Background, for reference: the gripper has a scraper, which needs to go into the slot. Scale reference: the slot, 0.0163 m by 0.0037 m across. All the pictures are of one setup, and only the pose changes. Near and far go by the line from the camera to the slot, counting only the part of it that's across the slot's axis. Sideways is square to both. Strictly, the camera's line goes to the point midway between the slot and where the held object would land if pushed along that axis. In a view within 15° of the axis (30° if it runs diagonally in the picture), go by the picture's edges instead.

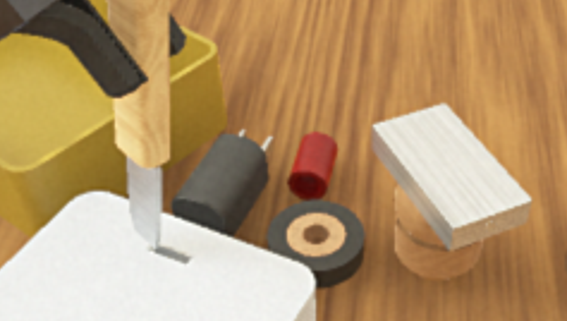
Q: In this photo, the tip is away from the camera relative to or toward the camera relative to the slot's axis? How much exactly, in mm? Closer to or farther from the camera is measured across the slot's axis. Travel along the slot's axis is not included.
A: Away, 4.4 mm
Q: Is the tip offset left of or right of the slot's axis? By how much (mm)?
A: Left, 6.5 mm
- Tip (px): (146,239)
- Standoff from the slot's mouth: 4.9 mm

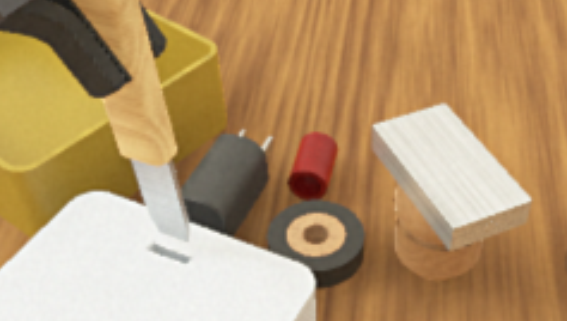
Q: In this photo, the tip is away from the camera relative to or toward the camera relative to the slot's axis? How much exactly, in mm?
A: Away, 0.7 mm
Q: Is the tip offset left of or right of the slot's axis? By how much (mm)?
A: Right, 2.9 mm
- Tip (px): (174,236)
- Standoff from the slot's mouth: 6.7 mm
